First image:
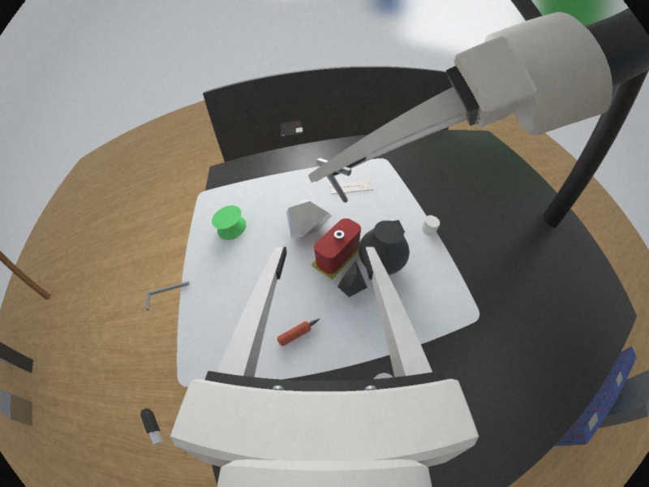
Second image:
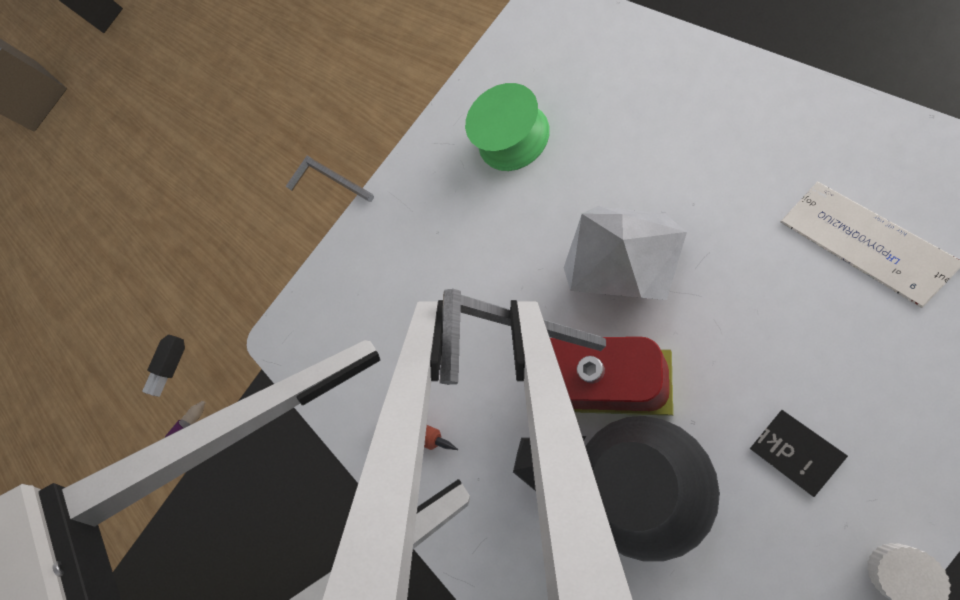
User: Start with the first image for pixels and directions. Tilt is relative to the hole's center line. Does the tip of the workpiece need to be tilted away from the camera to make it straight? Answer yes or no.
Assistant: no

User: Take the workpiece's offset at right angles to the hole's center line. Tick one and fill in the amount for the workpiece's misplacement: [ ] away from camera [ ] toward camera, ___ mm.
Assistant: Away from camera, 12 mm

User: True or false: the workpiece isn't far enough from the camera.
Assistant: False

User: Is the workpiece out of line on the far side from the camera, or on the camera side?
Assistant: On the far side from the camera, 12 mm.

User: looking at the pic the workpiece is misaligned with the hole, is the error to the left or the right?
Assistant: to the right

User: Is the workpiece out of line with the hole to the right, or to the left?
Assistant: right

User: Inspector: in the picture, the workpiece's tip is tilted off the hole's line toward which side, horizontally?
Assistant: Right

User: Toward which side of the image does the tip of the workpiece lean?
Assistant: Right

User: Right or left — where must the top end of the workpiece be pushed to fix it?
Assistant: It must be pushed to the right.
